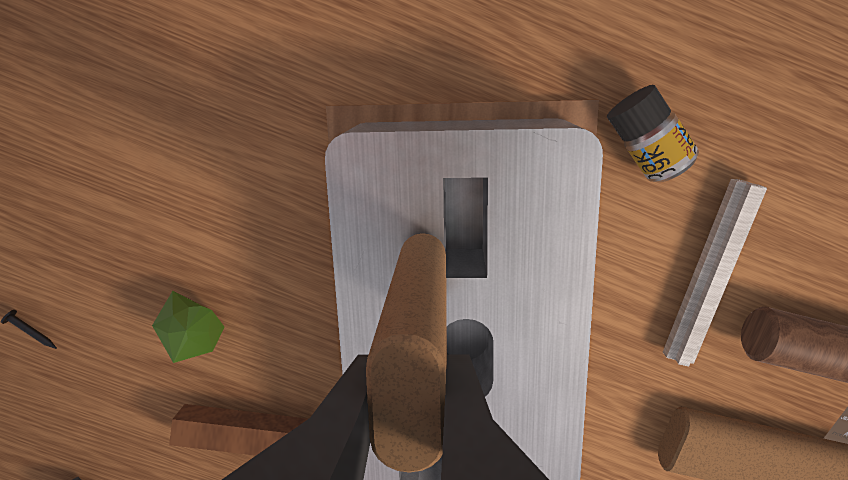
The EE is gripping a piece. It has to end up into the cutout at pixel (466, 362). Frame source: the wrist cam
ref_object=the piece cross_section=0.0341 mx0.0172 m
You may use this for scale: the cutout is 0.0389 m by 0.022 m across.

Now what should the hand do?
Swing the piece's rear end 3 degrees away from the camera, pivoting on its tip. Move the piece 18.1 mm right and 38.1 mm away from the camera. Then slide it straight in.
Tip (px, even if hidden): (423, 275)
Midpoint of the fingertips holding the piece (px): (414, 366)
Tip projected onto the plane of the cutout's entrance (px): (424, 273)
